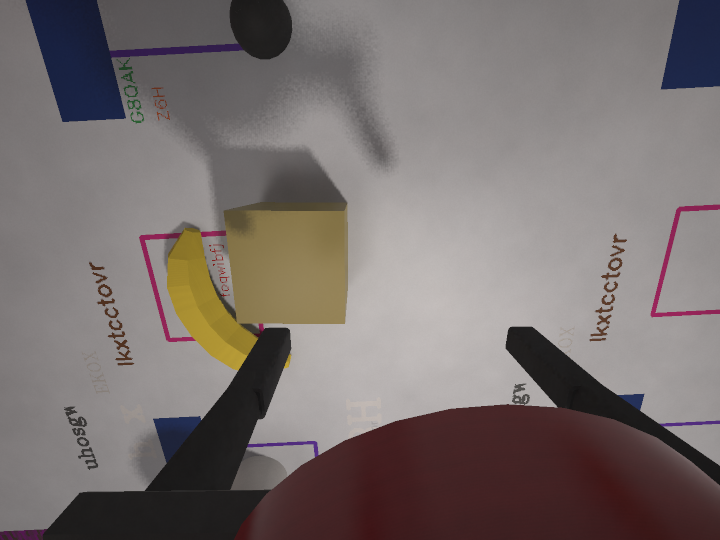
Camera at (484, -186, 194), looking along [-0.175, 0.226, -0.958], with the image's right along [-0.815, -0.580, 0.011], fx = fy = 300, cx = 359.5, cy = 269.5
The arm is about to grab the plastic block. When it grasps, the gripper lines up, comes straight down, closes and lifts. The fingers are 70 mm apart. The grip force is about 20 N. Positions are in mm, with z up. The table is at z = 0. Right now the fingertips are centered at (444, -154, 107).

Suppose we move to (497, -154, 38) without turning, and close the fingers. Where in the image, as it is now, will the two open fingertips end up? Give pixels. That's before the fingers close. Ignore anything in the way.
(231, 218) and (367, 218)

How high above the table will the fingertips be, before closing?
38 mm

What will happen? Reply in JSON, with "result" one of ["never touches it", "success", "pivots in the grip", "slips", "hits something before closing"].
{"result": "success"}

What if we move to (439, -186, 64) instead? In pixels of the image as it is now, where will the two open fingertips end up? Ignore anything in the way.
(359, 242) and (518, 241)

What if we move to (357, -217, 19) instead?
(497, 264) and (611, 263)

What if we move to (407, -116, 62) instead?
(331, 384) and (466, 383)

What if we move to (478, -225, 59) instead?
(337, 107) and (509, 108)
